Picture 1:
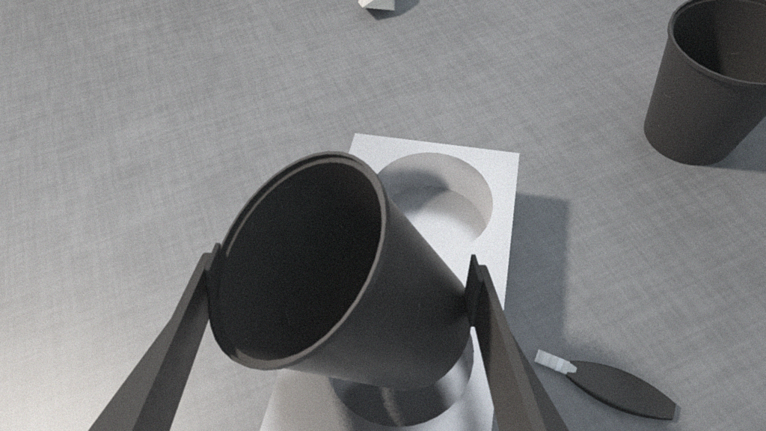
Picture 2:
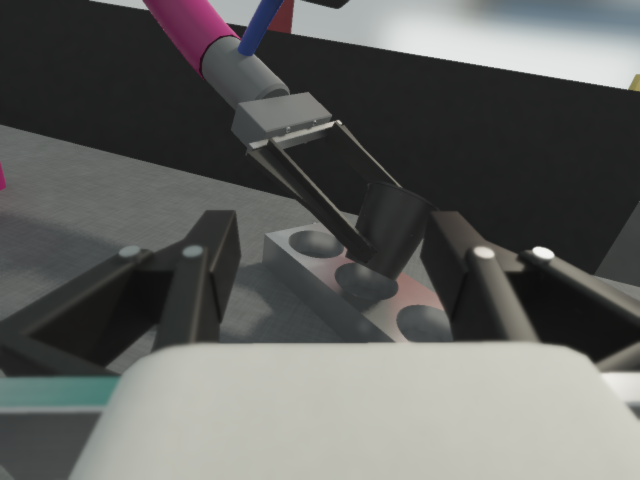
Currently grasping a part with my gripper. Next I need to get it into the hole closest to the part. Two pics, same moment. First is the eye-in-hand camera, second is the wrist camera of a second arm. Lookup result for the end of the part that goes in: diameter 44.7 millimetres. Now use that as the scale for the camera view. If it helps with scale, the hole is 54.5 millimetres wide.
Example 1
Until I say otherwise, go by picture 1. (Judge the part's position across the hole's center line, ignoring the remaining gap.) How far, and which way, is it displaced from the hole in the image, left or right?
6 mm right
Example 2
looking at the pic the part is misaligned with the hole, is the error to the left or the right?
to the right
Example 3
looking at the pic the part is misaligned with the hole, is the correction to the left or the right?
to the left
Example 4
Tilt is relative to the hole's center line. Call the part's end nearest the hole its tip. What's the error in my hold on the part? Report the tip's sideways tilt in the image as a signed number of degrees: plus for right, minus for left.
31°
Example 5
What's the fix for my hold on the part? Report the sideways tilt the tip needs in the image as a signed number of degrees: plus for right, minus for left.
-31°
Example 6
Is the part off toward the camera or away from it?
away
